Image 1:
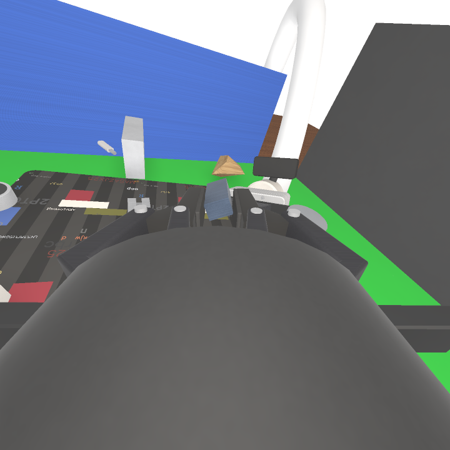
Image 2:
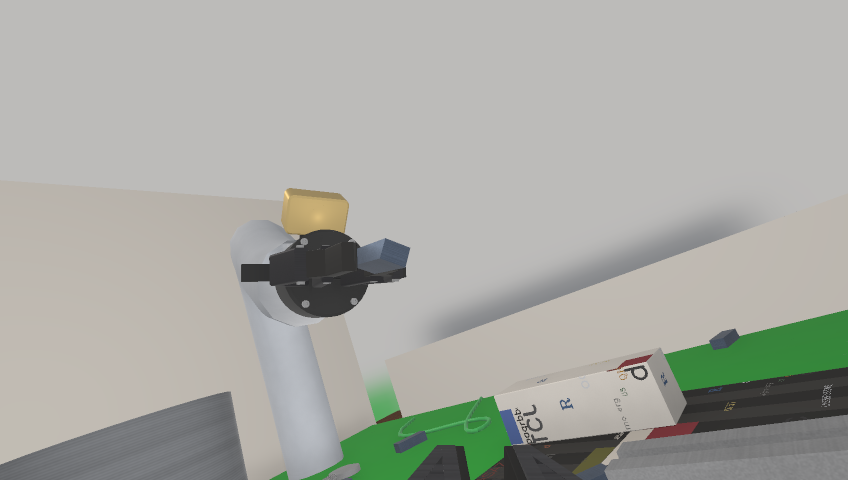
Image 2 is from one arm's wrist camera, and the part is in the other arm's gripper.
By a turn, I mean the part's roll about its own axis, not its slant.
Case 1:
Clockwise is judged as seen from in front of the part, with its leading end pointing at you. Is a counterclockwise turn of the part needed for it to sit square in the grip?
yes
